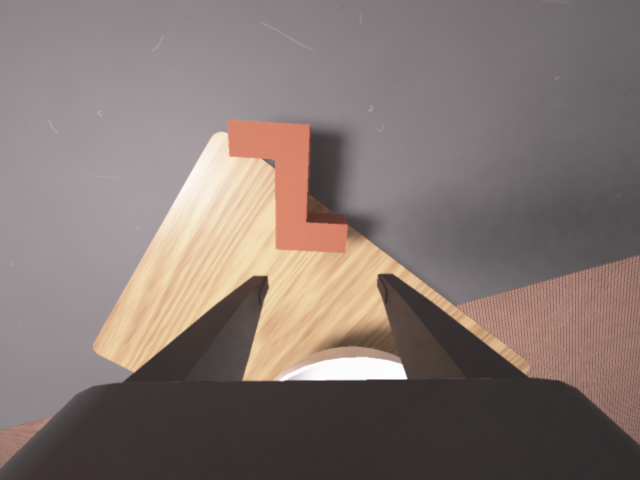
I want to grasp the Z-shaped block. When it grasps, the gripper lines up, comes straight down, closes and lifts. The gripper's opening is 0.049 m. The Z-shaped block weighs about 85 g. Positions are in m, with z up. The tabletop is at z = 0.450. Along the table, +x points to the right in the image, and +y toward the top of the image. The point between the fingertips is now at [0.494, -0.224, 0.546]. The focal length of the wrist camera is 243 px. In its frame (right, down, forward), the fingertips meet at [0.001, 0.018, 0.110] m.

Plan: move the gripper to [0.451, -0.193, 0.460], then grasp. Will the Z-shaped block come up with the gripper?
No.

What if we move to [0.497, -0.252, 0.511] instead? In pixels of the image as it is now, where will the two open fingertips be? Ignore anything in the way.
[287, 294] and [366, 293]

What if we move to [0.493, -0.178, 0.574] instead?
[232, 182] and [408, 179]

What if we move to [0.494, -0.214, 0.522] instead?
[276, 242] and [368, 240]

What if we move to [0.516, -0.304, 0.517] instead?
[317, 366] and [390, 365]

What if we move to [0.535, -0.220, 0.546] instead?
[360, 274] and [470, 272]

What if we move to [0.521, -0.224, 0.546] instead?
[327, 281] and [436, 280]

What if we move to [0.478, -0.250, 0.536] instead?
[244, 317] and [338, 315]

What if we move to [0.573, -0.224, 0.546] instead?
[444, 281] and [553, 280]
